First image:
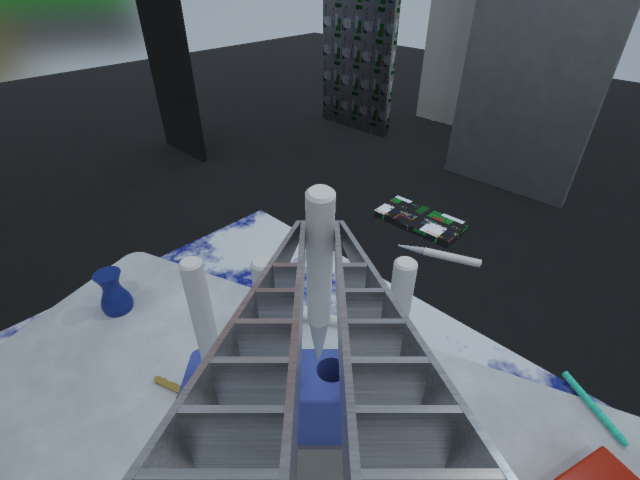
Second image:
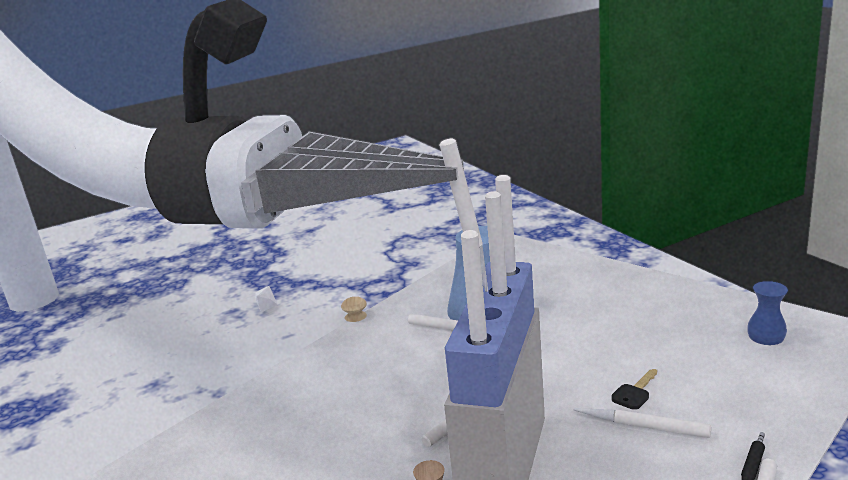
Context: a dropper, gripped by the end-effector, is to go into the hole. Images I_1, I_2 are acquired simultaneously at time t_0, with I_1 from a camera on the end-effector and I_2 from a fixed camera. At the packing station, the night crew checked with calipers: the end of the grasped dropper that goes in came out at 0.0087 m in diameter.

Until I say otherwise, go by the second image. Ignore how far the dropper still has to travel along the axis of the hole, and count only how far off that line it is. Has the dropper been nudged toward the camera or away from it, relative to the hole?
Away from it
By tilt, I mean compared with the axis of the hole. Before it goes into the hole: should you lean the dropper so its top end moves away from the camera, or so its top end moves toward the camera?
toward
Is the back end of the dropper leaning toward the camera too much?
No
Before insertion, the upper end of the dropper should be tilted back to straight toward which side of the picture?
Right
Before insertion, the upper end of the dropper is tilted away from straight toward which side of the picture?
Left
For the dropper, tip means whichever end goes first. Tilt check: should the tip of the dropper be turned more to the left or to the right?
left
